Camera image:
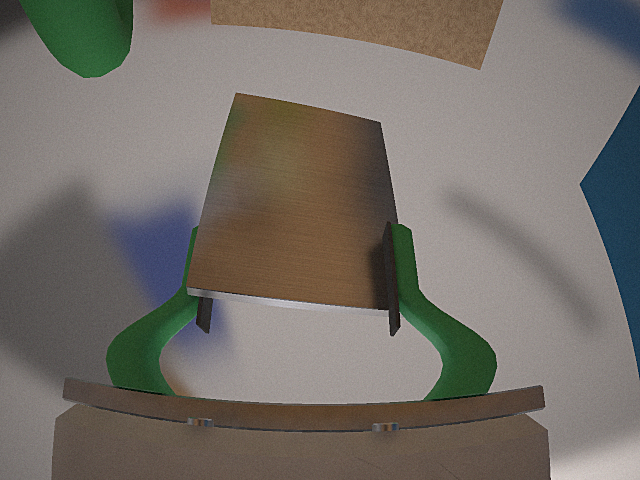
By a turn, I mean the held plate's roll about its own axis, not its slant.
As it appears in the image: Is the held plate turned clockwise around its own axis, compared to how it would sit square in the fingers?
yes
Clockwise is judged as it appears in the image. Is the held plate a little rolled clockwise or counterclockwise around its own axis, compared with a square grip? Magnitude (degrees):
clockwise, 15 degrees
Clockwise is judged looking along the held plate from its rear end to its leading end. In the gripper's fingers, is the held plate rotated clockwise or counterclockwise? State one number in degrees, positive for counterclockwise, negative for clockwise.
-15
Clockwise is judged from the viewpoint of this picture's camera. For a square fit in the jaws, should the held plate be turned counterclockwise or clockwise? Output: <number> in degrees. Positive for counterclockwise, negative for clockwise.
15
